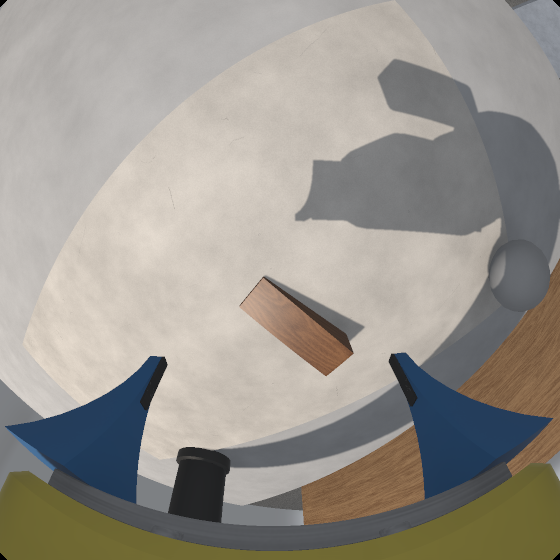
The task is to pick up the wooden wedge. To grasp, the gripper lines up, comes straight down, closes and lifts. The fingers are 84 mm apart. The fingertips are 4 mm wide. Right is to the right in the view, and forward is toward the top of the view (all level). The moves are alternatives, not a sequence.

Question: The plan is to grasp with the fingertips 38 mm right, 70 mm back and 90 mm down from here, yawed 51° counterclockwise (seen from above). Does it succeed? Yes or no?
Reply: Yes

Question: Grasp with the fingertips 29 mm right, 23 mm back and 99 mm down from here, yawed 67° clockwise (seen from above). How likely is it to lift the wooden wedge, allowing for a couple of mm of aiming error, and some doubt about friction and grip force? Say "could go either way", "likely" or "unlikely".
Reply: unlikely

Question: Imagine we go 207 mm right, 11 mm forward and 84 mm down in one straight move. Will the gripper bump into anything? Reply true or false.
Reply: true

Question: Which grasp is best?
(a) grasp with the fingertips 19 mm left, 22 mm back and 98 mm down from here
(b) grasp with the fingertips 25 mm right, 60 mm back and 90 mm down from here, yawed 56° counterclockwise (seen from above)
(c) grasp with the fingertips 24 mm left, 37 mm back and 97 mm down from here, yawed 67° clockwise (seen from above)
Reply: (b)

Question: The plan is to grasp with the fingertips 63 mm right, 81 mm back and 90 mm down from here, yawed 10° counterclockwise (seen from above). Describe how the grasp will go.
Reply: A finger catches its edge, and pushes it aside.

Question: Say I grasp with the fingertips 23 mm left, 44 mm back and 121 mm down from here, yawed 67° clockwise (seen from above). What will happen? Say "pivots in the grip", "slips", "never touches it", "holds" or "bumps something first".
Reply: bumps something first

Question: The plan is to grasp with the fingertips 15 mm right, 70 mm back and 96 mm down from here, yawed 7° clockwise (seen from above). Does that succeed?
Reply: No.

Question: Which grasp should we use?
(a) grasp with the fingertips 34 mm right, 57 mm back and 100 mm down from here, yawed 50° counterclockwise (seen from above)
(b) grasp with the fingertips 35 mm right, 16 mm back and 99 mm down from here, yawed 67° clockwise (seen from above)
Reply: (a)

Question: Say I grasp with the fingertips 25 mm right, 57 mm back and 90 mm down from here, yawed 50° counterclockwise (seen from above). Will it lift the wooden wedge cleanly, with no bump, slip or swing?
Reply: Yes.

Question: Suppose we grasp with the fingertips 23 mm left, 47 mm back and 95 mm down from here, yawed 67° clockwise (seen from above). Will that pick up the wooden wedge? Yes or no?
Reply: No

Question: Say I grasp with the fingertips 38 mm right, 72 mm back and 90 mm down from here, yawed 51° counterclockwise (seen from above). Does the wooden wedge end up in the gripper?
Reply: Yes

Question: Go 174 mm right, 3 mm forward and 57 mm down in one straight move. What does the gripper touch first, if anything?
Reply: The ball

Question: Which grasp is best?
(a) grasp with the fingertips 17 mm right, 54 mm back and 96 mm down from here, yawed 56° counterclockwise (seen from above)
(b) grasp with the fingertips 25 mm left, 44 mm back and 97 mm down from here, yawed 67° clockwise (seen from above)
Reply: (a)
